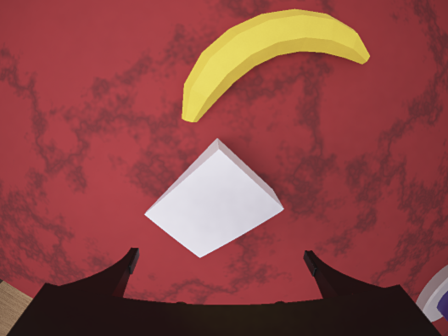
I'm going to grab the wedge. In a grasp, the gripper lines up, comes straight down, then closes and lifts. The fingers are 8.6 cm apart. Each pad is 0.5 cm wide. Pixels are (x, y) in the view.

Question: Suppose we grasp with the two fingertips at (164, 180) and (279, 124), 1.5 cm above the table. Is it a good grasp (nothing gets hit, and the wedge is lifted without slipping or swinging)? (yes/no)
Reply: no
